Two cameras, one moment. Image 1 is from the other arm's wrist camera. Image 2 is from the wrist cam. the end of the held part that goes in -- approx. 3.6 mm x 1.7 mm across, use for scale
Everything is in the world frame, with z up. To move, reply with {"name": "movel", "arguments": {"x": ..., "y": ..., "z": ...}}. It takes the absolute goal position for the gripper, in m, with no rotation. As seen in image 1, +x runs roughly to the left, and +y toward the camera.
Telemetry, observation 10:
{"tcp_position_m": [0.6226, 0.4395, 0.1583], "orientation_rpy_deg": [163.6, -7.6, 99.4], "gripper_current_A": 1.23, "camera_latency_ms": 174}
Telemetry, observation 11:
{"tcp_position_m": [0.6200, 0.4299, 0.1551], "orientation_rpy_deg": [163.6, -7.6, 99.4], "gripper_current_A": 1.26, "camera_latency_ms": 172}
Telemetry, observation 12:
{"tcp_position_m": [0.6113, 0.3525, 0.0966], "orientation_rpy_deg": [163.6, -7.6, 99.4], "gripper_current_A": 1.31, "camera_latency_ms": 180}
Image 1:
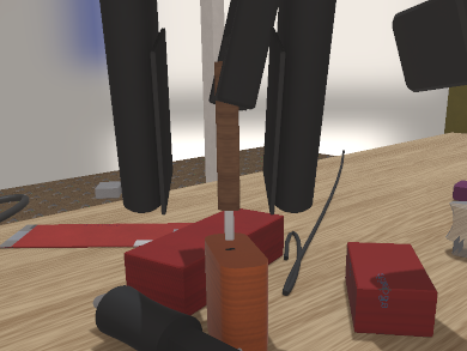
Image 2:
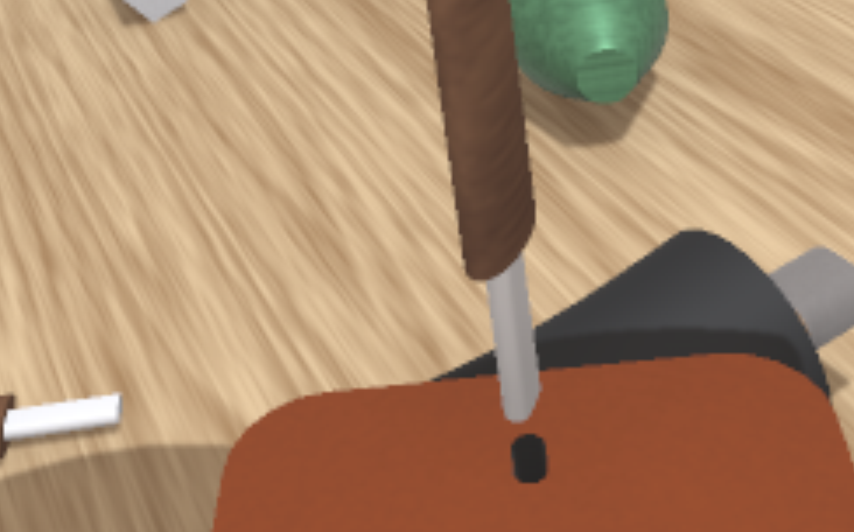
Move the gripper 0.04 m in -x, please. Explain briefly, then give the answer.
Now at [0.6113, 0.3525, 0.0966]
Move by [-0.0400, 0.0000, 0.0000]
x: 0.6113 - 0.0400 = 0.5713
y: 0.3525 + 0.0000 = 0.3525
z: 0.0966 + 0.0000 = 0.0966
=> {"name": "movel", "arguments": {"x": 0.5713, "y": 0.3525, "z": 0.0966}}

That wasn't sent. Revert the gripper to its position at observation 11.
{"name": "movel", "arguments": {"x": 0.6200, "y": 0.4299, "z": 0.1551}}
